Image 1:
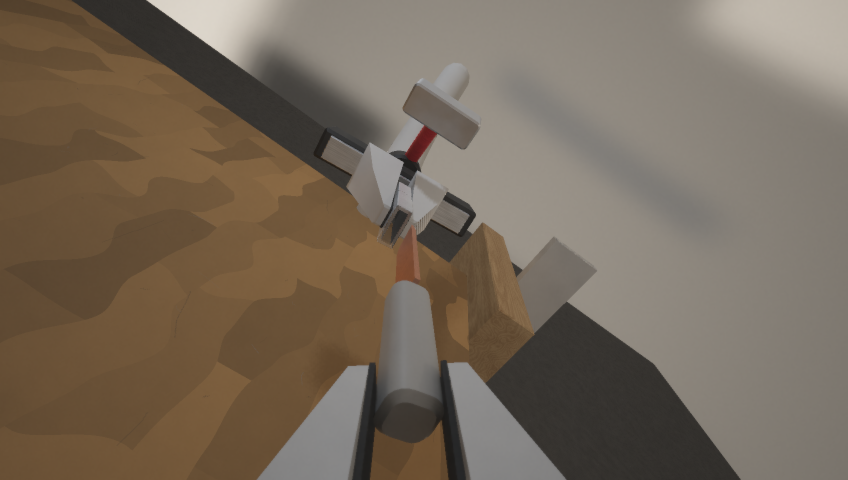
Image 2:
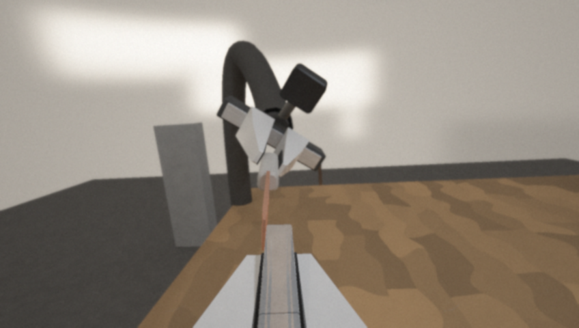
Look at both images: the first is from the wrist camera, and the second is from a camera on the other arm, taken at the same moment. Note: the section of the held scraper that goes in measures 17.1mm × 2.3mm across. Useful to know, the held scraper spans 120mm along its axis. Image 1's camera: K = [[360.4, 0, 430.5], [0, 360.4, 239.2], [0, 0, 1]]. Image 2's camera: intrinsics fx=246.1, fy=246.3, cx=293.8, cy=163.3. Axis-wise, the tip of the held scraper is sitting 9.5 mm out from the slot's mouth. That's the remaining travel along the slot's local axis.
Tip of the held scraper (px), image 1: (406, 237)
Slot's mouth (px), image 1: (394, 227)
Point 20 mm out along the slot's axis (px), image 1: (393, 239)
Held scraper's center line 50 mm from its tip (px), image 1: (406, 280)
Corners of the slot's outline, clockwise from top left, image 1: (398, 209), (408, 214), (390, 245), (380, 240)
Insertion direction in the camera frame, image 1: [-0.07, -0.34, 0.94]
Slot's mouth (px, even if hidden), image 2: (279, 250)
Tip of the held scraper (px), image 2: (263, 235)
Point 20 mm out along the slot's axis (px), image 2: (279, 224)
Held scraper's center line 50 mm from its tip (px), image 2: (267, 190)
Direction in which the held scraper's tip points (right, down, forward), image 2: [0.07, 0.29, -0.95]
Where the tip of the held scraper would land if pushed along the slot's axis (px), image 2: (262, 249)
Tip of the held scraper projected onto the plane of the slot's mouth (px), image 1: (406, 231)
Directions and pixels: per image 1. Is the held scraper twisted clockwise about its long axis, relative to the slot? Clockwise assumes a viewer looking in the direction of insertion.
No
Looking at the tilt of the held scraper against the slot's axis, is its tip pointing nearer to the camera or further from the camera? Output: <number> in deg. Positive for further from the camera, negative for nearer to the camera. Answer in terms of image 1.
-1.1
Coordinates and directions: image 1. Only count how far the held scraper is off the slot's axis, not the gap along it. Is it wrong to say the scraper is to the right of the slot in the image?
No
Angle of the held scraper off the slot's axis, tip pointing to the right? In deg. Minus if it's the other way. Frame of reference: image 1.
-0.3
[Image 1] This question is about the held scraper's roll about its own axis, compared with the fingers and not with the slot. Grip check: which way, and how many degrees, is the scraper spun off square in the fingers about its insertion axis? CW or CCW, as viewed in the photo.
CW 27.3°
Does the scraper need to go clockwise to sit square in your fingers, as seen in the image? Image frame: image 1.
No
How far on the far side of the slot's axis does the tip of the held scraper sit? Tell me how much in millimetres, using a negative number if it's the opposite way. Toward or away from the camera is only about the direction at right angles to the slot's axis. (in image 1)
2.2
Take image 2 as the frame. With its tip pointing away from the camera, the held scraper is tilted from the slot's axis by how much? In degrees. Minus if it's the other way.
-0.9
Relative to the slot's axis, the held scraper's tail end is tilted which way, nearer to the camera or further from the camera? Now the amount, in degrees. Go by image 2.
Further, 0.9 deg
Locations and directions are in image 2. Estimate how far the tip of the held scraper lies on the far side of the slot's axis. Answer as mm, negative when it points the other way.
-0.6
